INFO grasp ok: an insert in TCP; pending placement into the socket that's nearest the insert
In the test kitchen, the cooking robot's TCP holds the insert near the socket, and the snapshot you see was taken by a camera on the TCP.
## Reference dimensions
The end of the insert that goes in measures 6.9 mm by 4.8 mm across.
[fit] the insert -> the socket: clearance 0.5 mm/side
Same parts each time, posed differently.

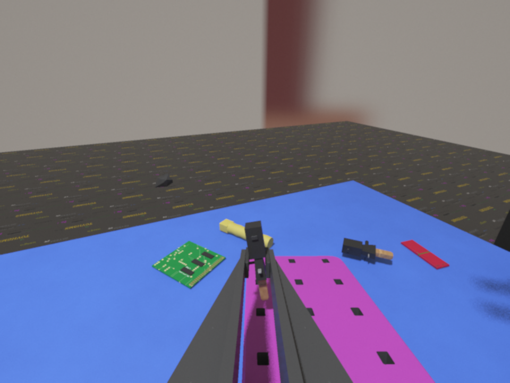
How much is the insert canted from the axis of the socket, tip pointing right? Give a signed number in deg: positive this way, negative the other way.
9
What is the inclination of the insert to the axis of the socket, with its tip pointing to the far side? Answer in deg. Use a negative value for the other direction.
-2
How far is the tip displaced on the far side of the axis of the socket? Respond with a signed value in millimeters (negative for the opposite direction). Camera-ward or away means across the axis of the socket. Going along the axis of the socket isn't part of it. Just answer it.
-2.0
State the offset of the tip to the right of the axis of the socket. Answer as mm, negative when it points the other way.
2.6
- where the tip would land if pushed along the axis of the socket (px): x=264, y=314
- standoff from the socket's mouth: 11.1 mm

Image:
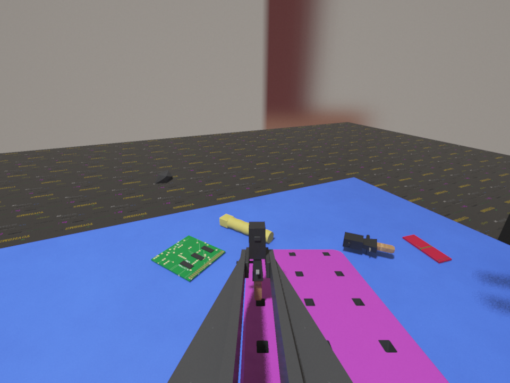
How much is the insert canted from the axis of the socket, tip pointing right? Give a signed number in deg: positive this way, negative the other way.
1
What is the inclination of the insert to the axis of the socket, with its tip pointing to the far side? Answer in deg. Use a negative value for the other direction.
0
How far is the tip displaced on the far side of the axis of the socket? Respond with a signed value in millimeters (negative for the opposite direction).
-0.2
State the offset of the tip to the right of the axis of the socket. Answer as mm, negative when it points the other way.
-1.5
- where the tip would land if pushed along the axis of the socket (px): x=257, y=302
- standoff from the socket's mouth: 3.1 mm

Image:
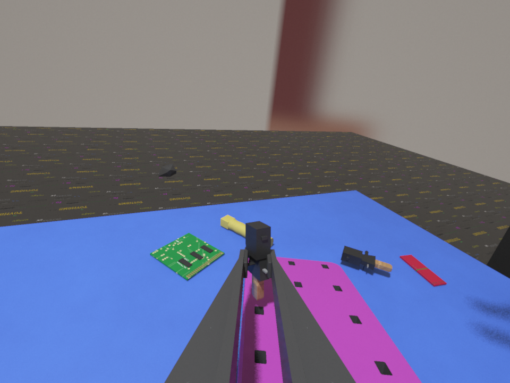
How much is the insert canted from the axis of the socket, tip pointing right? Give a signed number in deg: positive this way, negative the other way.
6
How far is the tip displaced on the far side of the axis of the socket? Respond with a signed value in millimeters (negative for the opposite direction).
-0.3
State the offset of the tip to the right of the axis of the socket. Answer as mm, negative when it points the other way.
-1.8
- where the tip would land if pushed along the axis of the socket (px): x=256, y=310
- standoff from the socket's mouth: 8.4 mm

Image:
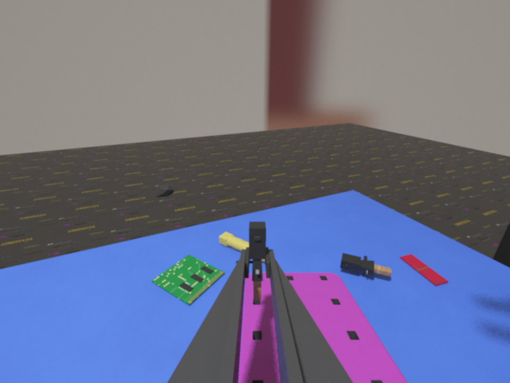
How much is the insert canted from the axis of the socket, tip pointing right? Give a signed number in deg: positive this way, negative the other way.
0
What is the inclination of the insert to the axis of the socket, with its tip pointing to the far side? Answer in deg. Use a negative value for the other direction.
0
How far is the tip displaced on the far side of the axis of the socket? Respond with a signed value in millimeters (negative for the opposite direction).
0.0
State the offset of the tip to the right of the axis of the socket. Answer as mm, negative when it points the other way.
0.0
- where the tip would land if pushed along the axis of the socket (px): x=257, y=335
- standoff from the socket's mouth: 25.6 mm
